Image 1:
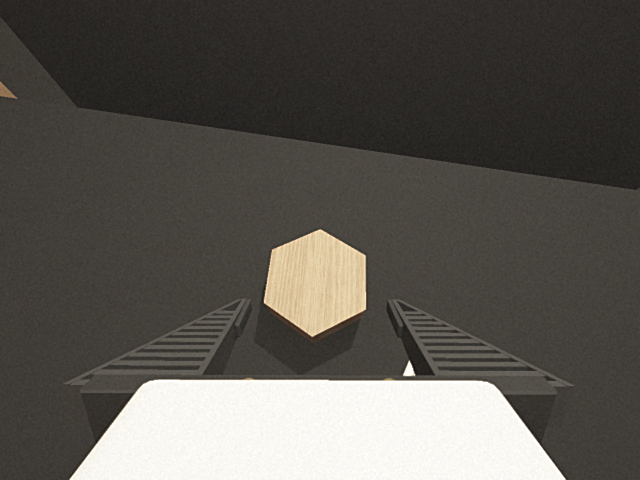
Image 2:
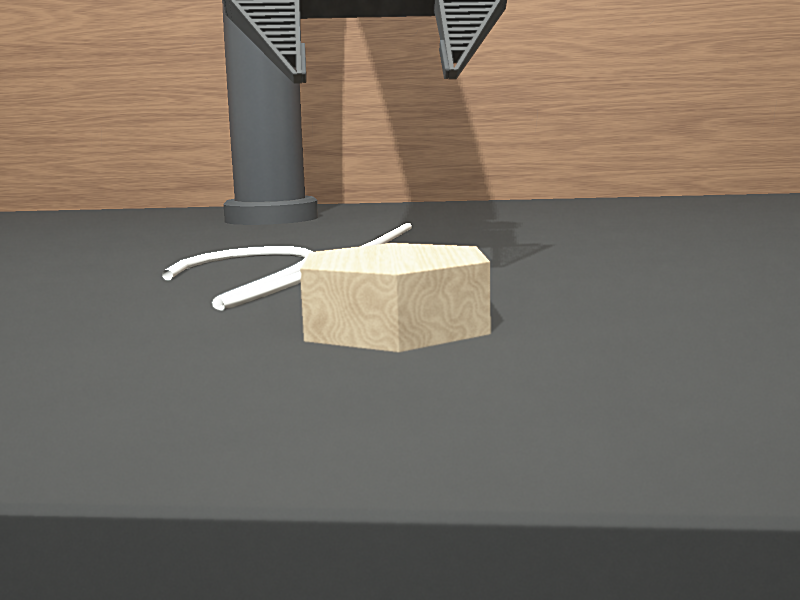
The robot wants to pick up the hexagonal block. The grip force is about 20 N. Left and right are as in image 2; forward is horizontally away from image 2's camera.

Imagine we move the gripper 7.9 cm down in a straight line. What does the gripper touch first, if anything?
Nothing
